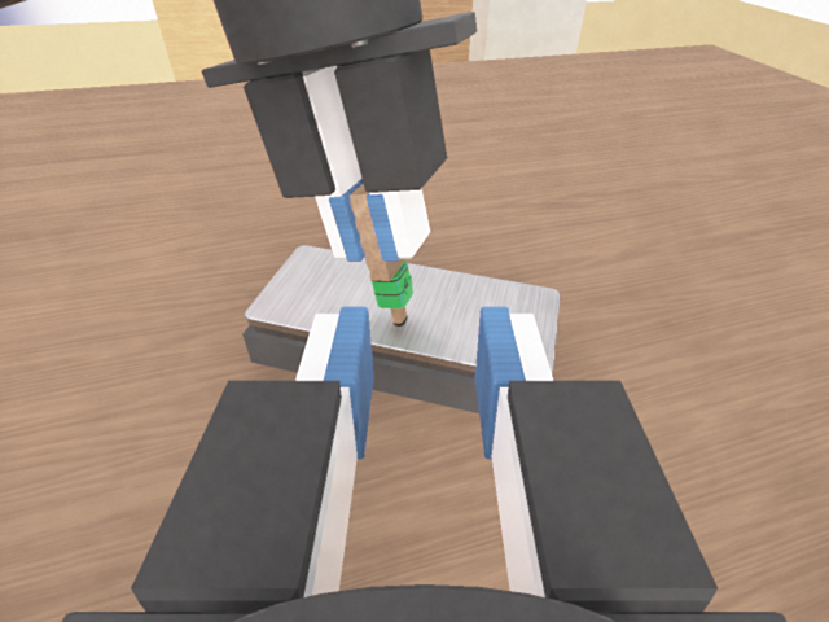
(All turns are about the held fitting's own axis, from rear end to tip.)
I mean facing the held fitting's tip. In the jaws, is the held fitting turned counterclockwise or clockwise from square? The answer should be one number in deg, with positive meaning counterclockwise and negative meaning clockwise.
0

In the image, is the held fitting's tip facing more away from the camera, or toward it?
Away
